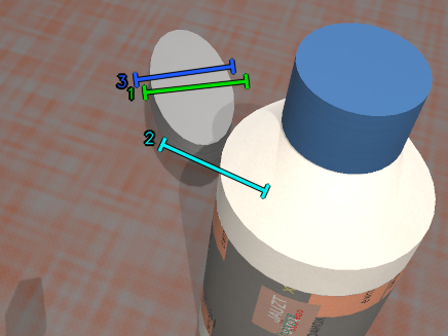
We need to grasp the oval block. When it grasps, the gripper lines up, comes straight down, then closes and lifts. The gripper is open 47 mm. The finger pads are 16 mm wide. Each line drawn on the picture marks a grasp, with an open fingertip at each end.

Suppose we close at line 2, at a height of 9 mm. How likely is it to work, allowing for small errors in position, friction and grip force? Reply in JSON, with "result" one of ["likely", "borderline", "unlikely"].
{"result": "unlikely"}
